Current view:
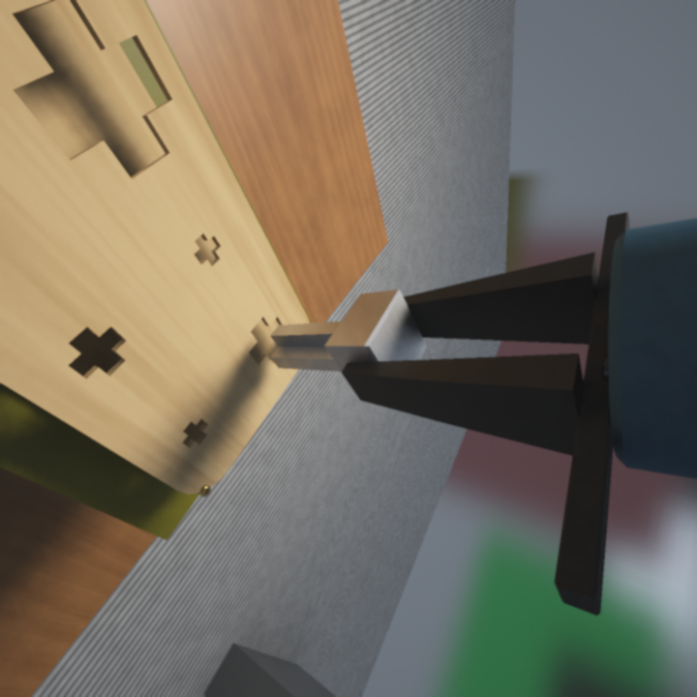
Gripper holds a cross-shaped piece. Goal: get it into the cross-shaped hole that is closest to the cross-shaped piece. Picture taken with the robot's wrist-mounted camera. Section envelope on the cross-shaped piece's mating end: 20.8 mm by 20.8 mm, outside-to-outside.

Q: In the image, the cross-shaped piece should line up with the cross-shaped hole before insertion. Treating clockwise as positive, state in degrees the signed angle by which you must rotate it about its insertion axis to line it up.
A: -3°

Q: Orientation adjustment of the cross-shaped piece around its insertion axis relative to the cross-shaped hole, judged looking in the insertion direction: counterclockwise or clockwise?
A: counterclockwise

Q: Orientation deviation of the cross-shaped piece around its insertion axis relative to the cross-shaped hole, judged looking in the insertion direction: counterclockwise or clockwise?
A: clockwise

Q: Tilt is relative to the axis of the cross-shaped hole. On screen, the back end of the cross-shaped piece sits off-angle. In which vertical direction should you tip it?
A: Down

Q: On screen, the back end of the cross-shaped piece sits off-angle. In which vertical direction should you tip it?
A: Down

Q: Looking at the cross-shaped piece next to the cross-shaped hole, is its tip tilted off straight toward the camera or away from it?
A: Its tip is tilted off away from the camera.
